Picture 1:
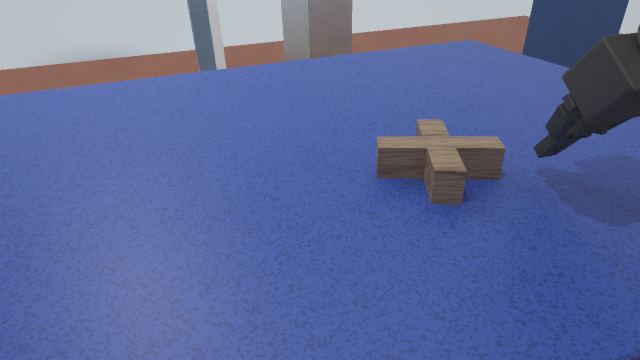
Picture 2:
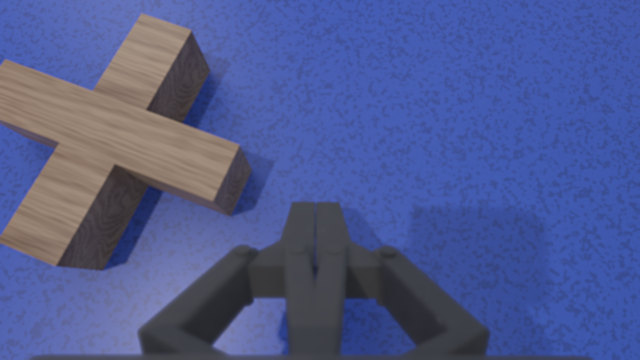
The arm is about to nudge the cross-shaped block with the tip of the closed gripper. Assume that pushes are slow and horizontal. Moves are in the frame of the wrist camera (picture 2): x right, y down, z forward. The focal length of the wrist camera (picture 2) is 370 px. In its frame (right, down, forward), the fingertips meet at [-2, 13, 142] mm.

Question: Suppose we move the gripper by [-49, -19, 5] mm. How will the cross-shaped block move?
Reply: It slides along with almost no turn.
